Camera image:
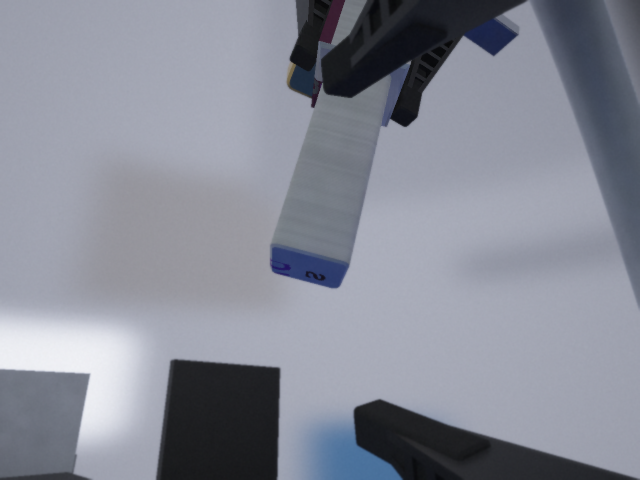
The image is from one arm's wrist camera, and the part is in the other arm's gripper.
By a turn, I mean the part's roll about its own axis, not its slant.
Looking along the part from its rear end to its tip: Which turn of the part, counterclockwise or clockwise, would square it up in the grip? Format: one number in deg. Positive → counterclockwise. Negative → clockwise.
+19

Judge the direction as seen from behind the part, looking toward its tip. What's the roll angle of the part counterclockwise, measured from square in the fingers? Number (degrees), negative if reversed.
-19

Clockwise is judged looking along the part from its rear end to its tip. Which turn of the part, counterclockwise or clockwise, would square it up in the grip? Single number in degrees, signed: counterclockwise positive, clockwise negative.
+19
